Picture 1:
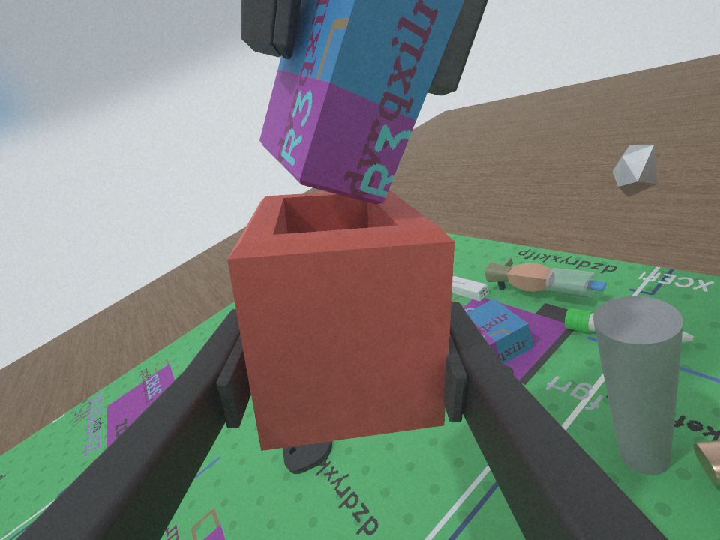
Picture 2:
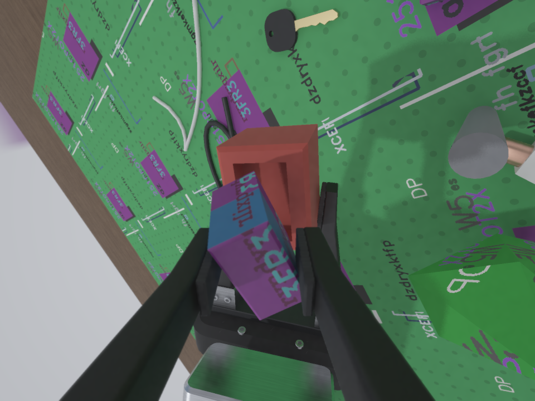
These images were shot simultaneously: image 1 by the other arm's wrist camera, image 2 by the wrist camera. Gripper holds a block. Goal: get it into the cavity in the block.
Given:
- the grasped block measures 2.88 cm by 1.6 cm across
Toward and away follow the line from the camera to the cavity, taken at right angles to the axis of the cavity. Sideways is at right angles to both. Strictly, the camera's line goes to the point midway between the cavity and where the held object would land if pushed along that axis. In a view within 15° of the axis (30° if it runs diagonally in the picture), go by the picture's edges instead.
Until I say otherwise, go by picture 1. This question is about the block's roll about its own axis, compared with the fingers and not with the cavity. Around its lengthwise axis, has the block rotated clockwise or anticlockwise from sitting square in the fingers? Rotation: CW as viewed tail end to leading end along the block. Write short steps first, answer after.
Across its leading end, its midline runs from (279, 162) to (345, 182)
Square in the fingers, that would run from (278, 159) to (349, 185)
So it's rolled about 24° anticlockwise
Answer: Anticlockwise
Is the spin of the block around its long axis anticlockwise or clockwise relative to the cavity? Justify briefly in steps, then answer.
Across its leading end, its midline runs from (279, 162) to (345, 182)
Matched to the cavity, that would run from (278, 160) to (348, 184)
So it's rolled about 19° anticlockwise
Answer: Anticlockwise
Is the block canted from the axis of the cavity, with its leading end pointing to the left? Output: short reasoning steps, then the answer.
Leading end at (314, 172)
20 mm back along its center line: (349, 64)
If it were straight, that would be at (305, 56)
The difference has a component of 43.3 px to the right
At about 5.69 px/mm, that's 43.3 / 5.69 = 7.6 mm
Its tail end leans asin(7.6 / 20) = 22° that way, so its leading end points to the left
Answer: Yes
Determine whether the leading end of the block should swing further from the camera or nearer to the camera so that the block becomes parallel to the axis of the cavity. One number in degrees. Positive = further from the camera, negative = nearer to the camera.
-3
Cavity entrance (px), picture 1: (330, 209)
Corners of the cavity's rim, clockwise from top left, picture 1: (283, 197), (367, 192), (398, 225), (273, 234)
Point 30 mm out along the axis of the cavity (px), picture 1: (318, 38)
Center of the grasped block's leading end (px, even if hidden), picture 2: (251, 212)
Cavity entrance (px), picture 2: (263, 204)
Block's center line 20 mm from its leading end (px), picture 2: (257, 244)
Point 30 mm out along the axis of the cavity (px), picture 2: (236, 247)
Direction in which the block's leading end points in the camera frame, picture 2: [-0.14, -0.45, 0.88]
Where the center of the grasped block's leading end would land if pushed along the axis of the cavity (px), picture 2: (257, 203)
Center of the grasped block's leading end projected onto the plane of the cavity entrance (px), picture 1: (317, 209)
